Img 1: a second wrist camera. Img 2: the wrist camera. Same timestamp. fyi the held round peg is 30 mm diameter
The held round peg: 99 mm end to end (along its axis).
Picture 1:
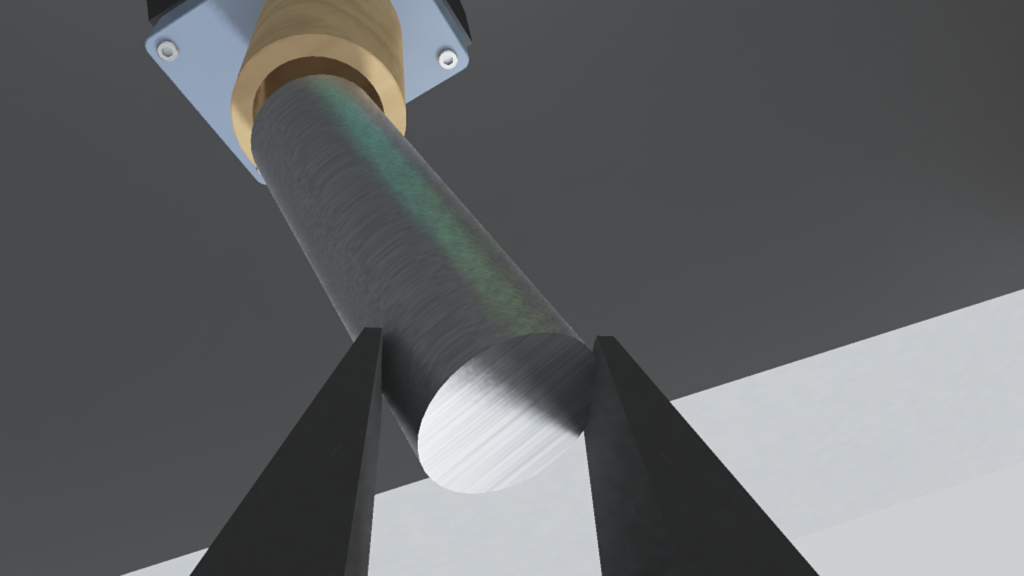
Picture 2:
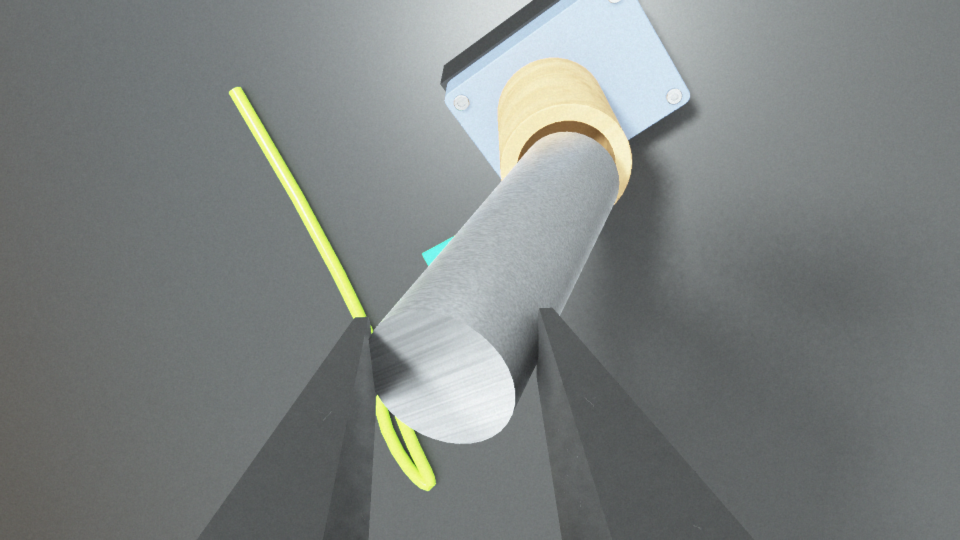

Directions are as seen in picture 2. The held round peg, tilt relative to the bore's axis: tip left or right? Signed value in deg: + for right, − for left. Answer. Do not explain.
19
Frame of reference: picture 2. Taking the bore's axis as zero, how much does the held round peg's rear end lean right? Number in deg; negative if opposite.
-19
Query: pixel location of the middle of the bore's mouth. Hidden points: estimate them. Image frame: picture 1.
[319, 119]
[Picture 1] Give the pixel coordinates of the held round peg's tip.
[317, 138]
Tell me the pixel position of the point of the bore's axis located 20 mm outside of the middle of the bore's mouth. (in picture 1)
[314, 157]
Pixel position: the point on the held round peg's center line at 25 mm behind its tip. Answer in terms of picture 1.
[352, 188]
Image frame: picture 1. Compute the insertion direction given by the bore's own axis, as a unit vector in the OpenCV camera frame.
[-0.12, -0.56, 0.82]
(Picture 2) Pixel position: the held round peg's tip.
[568, 180]
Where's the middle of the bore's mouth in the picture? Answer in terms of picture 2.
[566, 168]
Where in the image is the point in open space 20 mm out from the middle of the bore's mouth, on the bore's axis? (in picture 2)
[572, 195]
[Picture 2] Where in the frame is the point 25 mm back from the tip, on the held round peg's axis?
[545, 215]
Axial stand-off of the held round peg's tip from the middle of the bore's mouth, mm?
10 mm
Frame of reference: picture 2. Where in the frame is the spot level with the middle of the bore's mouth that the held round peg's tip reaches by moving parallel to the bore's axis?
[565, 168]
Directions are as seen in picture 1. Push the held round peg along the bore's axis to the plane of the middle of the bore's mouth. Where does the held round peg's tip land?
[320, 120]
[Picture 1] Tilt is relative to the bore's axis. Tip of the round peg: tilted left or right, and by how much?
Left by 20°
